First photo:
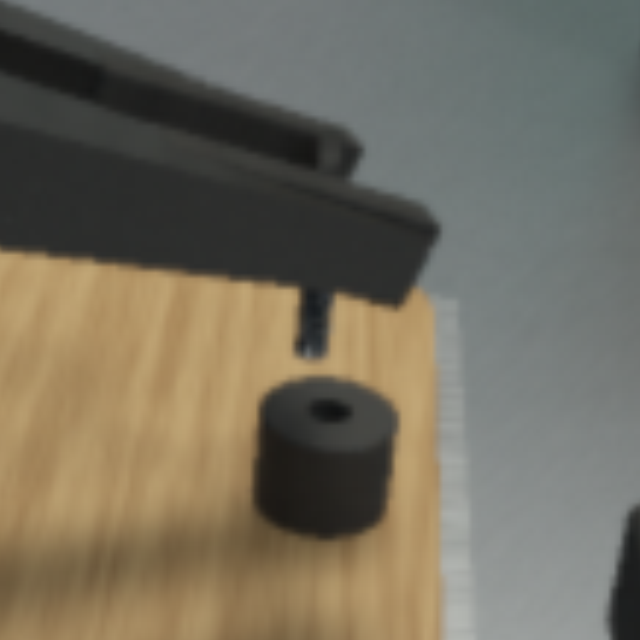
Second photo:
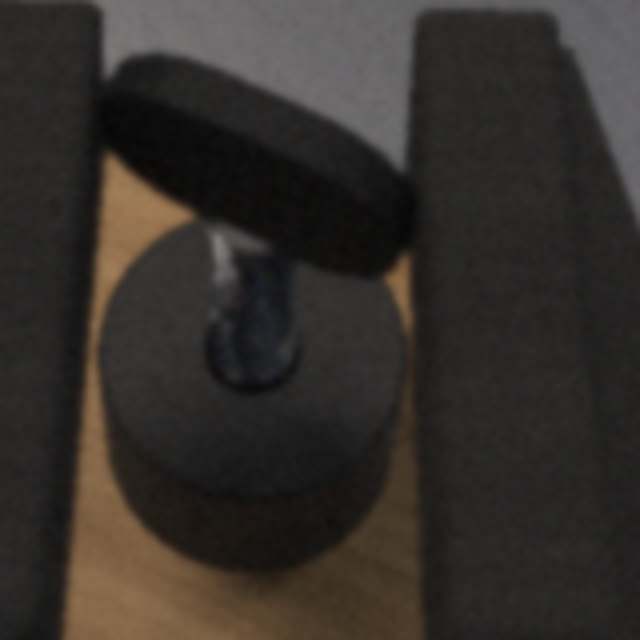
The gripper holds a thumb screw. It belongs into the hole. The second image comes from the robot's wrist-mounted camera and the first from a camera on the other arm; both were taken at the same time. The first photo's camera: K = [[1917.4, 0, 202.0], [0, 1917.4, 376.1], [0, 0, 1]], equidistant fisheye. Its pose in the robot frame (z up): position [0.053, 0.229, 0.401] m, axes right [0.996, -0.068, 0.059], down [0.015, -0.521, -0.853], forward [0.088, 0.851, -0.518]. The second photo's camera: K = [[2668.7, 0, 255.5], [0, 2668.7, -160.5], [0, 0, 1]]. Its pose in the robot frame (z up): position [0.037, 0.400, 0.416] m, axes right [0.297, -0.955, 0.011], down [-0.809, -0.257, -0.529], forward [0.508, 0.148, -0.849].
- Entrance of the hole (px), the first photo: (329, 410)
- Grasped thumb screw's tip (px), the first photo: (310, 353)
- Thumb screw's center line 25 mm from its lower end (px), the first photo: (330, 151)
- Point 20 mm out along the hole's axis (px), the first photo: (346, 257)
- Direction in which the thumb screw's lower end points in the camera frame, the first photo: [-0.06, 0.86, 0.52]
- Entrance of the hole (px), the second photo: (252, 348)
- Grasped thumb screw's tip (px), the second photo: (252, 347)
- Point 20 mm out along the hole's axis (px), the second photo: (256, 187)
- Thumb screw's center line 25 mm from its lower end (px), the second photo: (256, 123)
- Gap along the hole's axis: 8.1 mm
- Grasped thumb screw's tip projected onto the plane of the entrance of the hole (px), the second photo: (251, 405)
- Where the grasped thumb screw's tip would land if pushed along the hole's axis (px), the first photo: (304, 414)
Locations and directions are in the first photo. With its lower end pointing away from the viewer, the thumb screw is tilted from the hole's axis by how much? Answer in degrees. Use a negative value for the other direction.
0
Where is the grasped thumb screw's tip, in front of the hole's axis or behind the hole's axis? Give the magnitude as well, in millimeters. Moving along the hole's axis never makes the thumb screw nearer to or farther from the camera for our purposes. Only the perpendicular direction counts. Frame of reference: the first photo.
In front, 1.4 mm
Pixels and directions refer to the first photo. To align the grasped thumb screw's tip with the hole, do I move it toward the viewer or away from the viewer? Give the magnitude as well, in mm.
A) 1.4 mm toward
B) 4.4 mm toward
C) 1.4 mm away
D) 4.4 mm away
C
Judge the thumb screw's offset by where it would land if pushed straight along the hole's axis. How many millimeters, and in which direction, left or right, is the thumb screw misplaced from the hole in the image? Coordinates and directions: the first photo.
2.8 mm, left
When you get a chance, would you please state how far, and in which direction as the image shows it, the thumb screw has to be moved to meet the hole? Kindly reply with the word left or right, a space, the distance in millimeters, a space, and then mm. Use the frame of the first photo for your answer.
right 2.8 mm
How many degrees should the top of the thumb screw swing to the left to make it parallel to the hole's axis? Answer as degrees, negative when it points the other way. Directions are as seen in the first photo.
0
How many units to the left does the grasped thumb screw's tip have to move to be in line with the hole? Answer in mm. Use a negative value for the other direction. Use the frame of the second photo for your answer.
0.0
